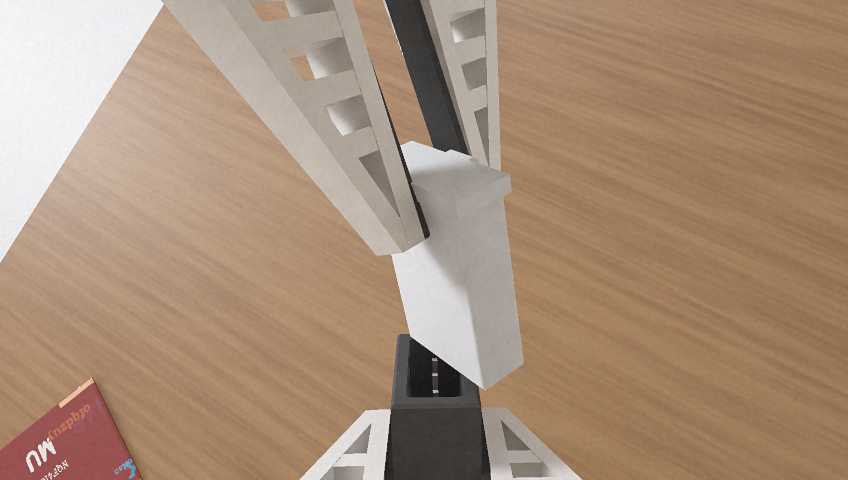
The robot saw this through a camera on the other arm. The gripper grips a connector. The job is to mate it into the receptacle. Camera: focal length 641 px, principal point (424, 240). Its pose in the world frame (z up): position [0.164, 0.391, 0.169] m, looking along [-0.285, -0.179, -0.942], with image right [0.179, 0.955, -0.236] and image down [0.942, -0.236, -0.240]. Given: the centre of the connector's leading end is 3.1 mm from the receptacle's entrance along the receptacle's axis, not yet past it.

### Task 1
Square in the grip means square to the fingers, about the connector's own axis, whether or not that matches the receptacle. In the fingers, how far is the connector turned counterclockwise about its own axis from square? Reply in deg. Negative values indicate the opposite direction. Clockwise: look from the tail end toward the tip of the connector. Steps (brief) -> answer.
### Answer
Across its tip, its midline runs from (444, 362) to (483, 336)
Square in the fingers, that would run from (449, 365) to (478, 334)
So it's rolled about 15° clockwise
So: -15
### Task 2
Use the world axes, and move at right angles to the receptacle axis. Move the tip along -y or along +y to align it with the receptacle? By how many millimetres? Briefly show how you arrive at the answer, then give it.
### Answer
Move right ≈ -3.9 mm, along [0.17, 0.96, -0.20]
Move farther from the camera ≈ 1.7 mm, along [-0.55, -0.07, -0.83]
y: -3.9 × 0.96 + 1.7 × -0.07 = -3.9 mm
So: -y, 3.9 mm
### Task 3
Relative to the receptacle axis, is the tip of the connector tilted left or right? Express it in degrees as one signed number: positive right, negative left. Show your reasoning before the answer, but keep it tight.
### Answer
Tip at (464, 349)
20 mm back along its center line: (439, 214)
If it were straight, that would be at (463, 198)
The difference has a component of 23.9 px left
At about 8.59 px/mm, that's 23.9 / 8.59 = 2.8 mm
Its tail end leans asin(2.8 / 20) = 8° that way, so its tip points right
So: +8
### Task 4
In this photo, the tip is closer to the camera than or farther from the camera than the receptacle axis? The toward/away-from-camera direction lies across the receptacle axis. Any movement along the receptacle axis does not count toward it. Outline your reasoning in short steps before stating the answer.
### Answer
Tip at (464, 349), receptacle at (434, 364)
Gap along the axis ≈ 3.1 mm
Pushed straight in, it lands at (464, 371)
Its miss has a component of 6.5 px closer to the camera
Scale that way ≈ 3.74 px/mm
Offset = 6.5 / 3.74 = 1.7 mm
So: closer
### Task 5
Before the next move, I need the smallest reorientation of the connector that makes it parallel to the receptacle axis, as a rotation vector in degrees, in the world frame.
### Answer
[-7, -13, -4]
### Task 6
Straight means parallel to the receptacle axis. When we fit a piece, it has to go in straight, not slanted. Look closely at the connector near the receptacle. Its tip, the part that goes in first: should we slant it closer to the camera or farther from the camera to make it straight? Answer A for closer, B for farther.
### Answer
A
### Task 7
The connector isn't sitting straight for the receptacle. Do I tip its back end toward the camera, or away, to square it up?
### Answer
Away
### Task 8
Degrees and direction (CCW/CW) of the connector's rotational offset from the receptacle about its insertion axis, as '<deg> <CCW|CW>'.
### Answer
36 CCW
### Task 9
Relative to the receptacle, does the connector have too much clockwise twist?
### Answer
No.
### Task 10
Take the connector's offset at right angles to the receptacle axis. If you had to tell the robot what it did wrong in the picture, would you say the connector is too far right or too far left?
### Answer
I'd say it's too far right.
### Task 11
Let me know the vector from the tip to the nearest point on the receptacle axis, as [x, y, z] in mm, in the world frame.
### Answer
[-1.6, -3.9, -0.7]
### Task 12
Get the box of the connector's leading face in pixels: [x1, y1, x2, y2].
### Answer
[408, 312, 526, 392]
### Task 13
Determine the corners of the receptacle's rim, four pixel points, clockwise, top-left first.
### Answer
(409, 338), (459, 337), (465, 396), (405, 397)
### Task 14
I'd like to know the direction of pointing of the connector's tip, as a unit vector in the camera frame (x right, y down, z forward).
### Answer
[0.17, 0.85, 0.50]
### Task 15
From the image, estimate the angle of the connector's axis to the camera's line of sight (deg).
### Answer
50 degrees
